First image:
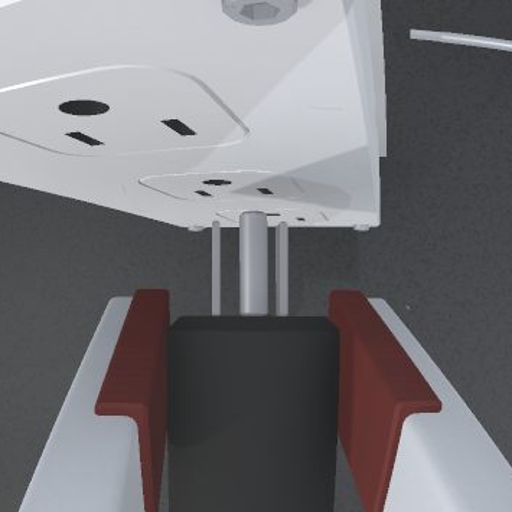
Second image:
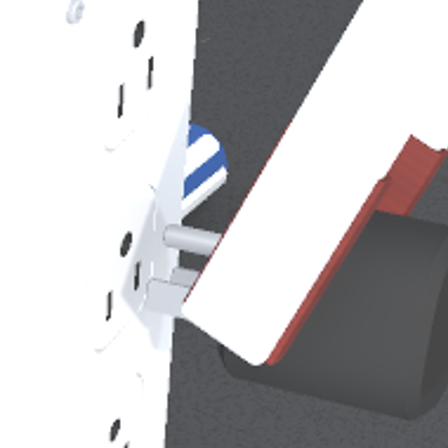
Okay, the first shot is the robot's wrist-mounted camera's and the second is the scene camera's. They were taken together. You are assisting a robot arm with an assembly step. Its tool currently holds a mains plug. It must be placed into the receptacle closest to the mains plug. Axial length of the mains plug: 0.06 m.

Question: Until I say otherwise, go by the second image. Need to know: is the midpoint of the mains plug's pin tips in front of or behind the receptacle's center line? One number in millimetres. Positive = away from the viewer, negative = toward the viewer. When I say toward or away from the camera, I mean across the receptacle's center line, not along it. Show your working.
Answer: The second image: leading end at (162, 262), receptacle at (124, 269)
The first image: leading end at (250, 218), receptacle at (226, 188)
Let g be the gap along the axis, d the offset away from the second image's camera, and s the offset downward in the second image
s ≈ -3.4 mm
In the second image it looks 7.0 mm out along the axis: 0.94 g + 0.35 d = 7.0
In the first image it looks 4.5 mm across the axis (right is positive): 0.95 d - 0.31 s = 4.5
Solving: g = 6.1 mm, d = 3.6 mm
Answer: +3.6
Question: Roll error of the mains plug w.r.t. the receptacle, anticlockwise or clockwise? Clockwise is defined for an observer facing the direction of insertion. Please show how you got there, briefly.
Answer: Across its leading end, its midline runs from (157, 302) to (168, 223)
Matched to the receptacle, that would run from (162, 297) to (163, 227)
So it's rolled about 18° clockwise
Answer: Clockwise
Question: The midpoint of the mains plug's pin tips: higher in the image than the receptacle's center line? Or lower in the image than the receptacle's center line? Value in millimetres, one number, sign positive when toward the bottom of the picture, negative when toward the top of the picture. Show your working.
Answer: Leading end at (162, 262), receptacle at (124, 269)
Gap along the axis ≈ 6.1 mm
Pushed straight in, it lands at (135, 254)
Its miss has a component of 17.1 px toward the top of the picture
Scale that way ≈ 5.0 px/mm
Offset = 17.1 / 5.0 = 3.4 mm
Answer: -3.4
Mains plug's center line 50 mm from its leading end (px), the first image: (249, 485)
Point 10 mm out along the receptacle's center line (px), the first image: (226, 240)
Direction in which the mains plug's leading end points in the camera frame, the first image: [0.00, -1.00, -0.06]
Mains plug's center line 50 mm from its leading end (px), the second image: (399, 316)
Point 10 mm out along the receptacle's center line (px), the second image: (169, 282)
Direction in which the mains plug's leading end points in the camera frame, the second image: [-0.88, -0.26, 0.39]
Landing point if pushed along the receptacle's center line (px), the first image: (250, 186)
